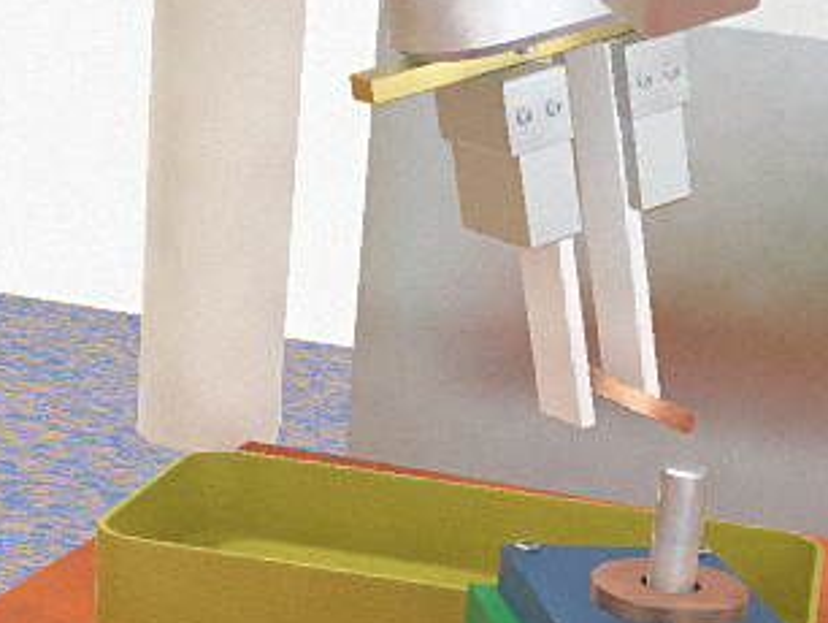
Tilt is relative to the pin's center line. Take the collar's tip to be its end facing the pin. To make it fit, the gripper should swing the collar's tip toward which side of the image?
Right
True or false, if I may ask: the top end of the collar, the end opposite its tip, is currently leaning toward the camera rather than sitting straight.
False
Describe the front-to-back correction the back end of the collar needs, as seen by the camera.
Leaning toward the camera
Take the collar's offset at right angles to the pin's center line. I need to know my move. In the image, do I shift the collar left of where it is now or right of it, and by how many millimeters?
Right of it, 18.8 mm
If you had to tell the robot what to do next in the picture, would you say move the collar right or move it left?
I'd say move it right.
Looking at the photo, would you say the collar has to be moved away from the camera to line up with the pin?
No
